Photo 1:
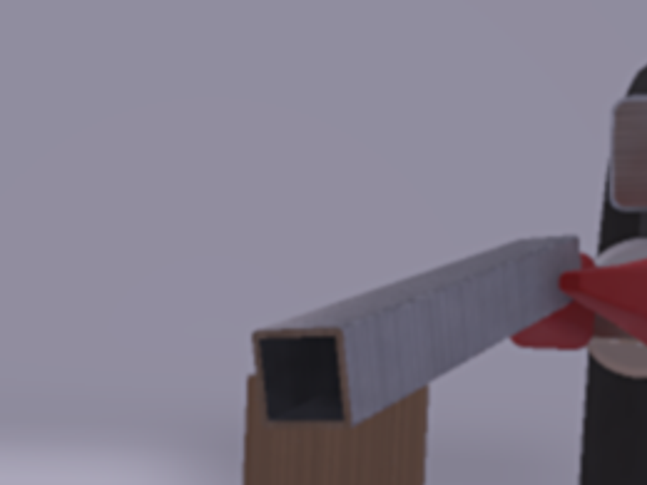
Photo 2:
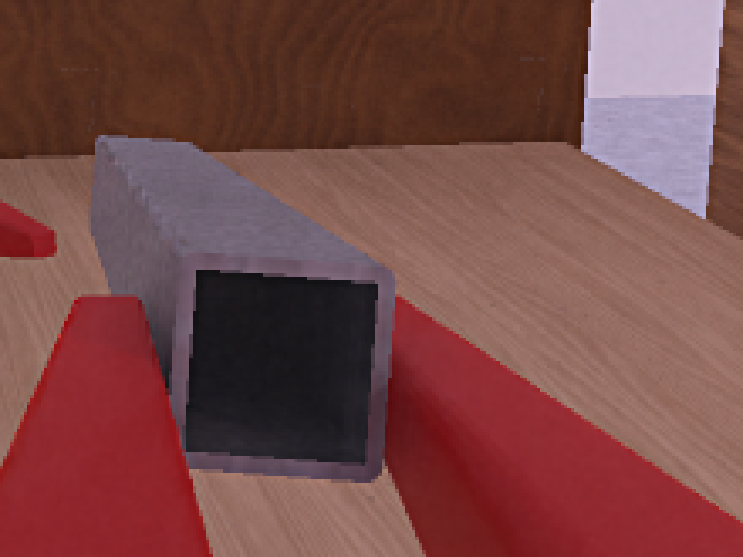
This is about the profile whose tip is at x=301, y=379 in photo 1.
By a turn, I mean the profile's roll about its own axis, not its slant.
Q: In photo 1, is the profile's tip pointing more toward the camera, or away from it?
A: Toward
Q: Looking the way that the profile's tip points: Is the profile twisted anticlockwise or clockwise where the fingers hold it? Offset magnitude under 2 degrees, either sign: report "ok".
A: Clockwise
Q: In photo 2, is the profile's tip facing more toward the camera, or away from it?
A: Away
